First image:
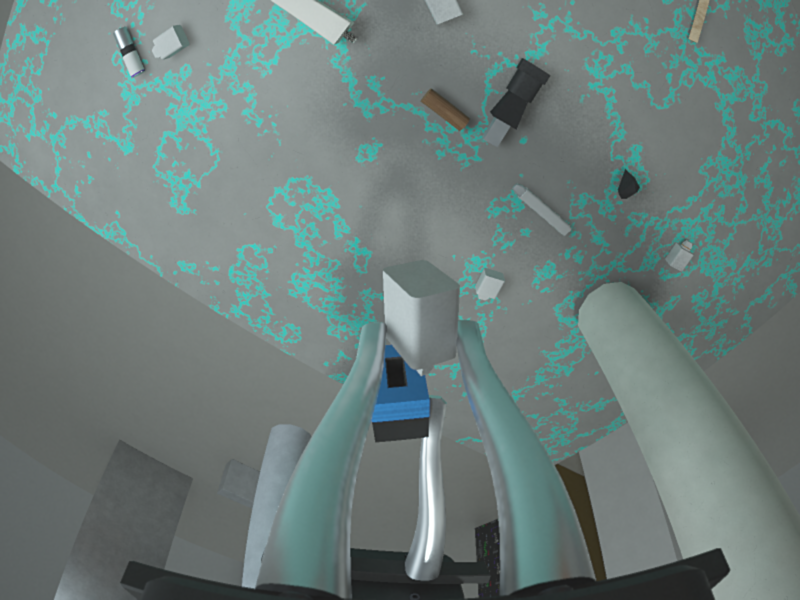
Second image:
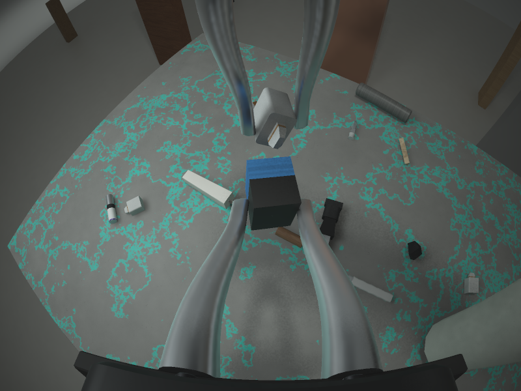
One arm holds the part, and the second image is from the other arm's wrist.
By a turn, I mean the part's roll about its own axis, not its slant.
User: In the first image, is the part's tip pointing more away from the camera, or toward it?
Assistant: Away
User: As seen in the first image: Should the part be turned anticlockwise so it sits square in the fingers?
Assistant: No
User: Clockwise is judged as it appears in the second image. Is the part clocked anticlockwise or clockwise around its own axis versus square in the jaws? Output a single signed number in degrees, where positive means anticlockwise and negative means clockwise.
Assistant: -27
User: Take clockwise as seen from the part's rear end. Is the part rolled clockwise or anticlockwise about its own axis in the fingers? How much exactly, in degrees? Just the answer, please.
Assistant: 27° anticlockwise
